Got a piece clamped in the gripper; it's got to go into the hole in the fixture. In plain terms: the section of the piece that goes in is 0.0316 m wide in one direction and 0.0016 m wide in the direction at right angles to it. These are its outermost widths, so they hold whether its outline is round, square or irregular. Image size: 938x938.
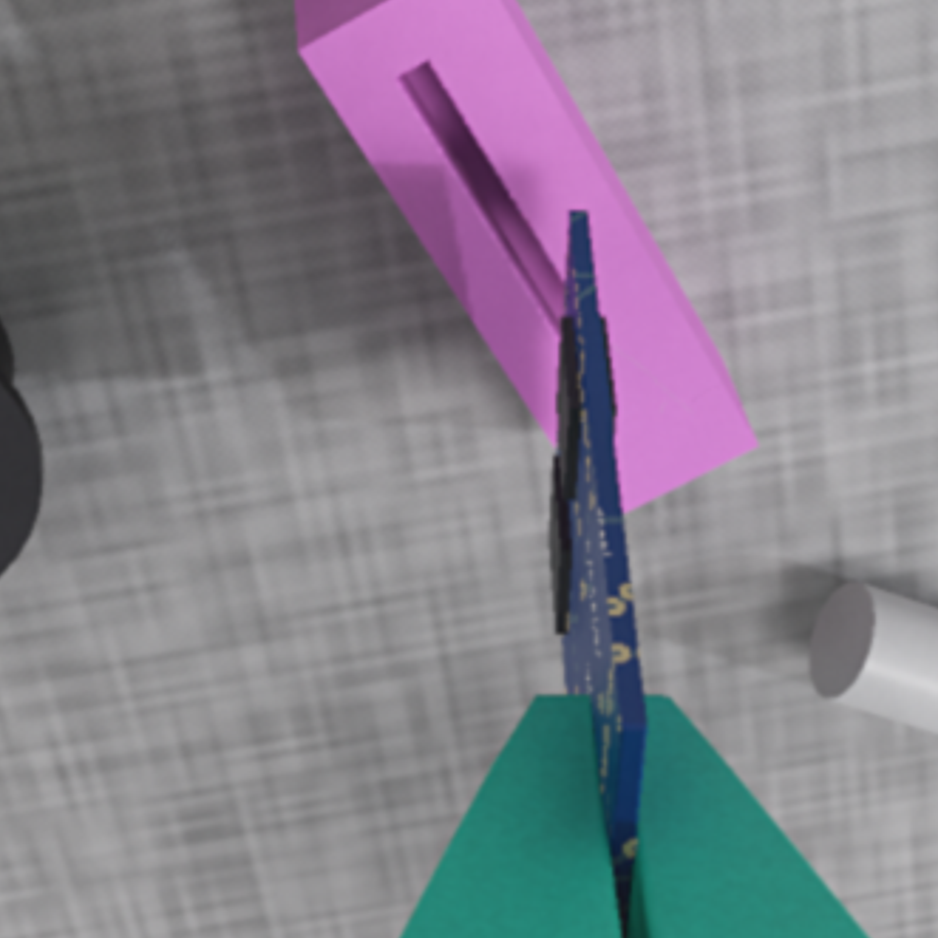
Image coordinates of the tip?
x=569, y=364
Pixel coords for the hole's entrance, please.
x=507, y=223
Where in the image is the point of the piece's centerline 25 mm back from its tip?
x=587, y=563
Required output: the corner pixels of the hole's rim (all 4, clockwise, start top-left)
x=396, y=78, x=427, y=61, x=608, y=357, x=579, y=372
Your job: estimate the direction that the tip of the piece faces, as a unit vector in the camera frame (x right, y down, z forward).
[0.00, -0.56, 0.83]
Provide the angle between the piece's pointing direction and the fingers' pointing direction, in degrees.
0
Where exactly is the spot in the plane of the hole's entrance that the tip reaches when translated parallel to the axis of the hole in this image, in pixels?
x=561, y=337
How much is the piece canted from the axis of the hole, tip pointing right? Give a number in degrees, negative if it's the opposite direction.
+6
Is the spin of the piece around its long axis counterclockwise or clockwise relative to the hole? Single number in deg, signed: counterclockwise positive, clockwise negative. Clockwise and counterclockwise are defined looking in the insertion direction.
-29
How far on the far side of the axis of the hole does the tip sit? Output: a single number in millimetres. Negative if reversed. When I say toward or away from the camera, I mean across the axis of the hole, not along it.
+12.3
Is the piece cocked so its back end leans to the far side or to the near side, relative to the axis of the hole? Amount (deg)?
4° to the far side
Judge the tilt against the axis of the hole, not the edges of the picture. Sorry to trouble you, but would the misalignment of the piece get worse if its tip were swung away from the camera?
No
